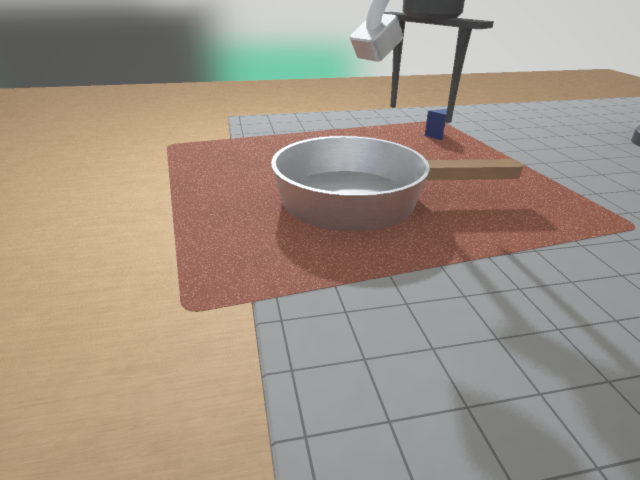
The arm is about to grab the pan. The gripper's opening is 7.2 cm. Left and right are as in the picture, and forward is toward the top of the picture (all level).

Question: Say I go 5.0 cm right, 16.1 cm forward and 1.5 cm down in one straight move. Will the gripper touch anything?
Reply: No
